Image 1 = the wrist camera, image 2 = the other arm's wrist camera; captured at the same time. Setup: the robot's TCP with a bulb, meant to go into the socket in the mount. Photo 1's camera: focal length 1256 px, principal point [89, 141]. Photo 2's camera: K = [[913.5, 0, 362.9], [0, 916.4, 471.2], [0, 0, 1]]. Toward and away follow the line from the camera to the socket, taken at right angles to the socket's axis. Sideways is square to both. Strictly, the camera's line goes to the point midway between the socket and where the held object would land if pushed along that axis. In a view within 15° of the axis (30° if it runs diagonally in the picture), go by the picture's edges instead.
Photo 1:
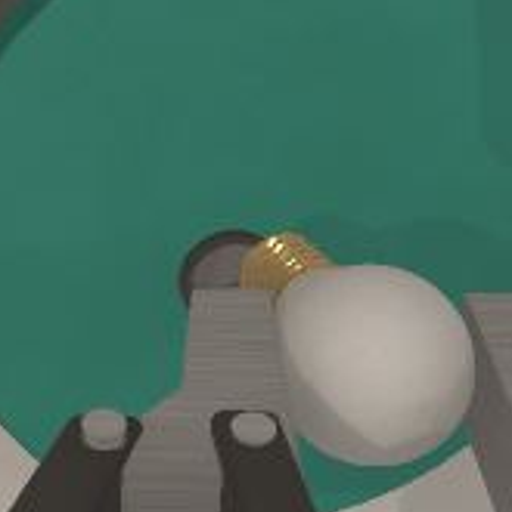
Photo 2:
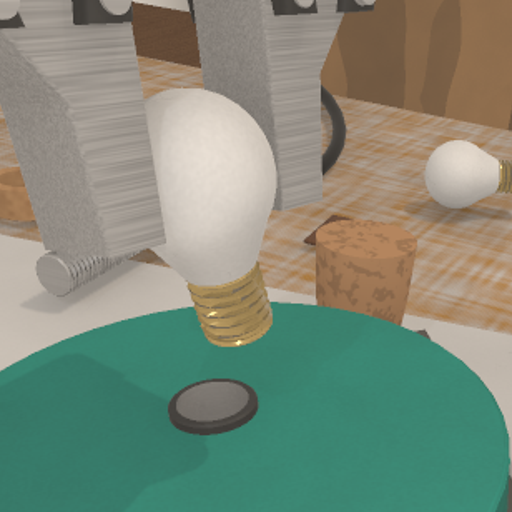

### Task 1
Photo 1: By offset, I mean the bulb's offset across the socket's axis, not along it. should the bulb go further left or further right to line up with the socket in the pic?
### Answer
further left
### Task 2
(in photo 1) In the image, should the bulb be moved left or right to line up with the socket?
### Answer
Left
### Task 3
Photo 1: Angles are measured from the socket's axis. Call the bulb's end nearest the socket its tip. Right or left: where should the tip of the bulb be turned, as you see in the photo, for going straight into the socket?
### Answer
right
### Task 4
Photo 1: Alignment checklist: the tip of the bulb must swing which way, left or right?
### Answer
right
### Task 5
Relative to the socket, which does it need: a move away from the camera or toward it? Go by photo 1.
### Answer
away
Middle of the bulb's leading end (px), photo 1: [277, 270]
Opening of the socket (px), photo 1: [233, 283]
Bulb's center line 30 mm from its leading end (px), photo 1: [386, 379]
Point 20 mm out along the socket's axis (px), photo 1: [265, 346]
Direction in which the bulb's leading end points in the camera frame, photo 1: [-0.29, -0.33, 0.90]
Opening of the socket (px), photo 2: [212, 400]
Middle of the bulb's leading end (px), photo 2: [239, 326]
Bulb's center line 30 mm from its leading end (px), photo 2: [186, 154]
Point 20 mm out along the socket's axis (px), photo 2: [194, 301]
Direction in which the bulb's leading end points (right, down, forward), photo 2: [0.15, 0.70, 0.70]
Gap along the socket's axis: 19 mm
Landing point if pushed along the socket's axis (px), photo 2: [253, 423]
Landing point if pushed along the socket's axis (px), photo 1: [244, 215]
